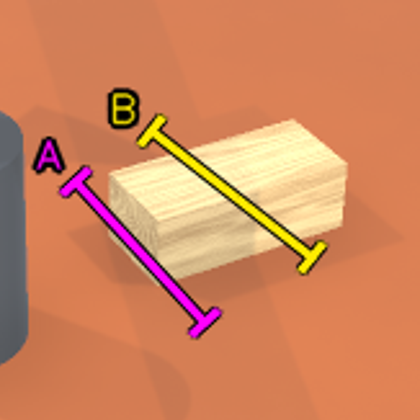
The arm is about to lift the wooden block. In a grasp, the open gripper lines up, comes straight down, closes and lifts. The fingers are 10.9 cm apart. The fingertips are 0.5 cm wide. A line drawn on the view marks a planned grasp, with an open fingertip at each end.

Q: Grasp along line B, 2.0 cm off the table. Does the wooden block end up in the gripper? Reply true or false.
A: true
